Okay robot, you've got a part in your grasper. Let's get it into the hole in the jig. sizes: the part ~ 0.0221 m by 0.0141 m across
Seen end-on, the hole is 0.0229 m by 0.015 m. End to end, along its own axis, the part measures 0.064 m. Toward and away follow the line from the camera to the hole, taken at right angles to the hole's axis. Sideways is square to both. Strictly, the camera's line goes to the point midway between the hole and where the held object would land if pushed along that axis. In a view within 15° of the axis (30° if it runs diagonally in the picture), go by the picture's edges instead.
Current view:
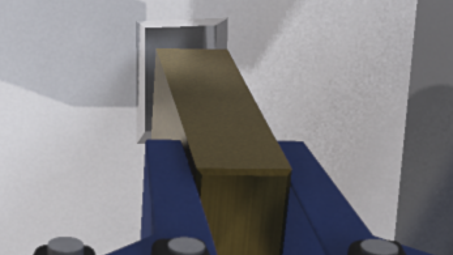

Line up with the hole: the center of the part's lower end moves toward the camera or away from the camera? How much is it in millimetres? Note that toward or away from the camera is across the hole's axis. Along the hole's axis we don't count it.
toward, 0.2 mm
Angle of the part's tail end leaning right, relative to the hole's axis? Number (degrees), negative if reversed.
0
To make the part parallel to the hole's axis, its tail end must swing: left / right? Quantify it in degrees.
0°
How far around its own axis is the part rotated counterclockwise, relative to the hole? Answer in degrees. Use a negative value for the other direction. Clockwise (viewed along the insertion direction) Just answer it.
-3
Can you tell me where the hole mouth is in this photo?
(181, 82)
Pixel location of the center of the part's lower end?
(187, 101)
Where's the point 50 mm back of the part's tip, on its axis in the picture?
(224, 200)
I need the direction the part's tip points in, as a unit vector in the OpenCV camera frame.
[-0.02, -0.41, 0.91]
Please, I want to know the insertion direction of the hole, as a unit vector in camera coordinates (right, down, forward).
[-0.02, -0.41, 0.91]
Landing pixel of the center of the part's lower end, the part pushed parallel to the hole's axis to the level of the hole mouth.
(181, 83)
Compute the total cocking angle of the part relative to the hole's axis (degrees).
0°
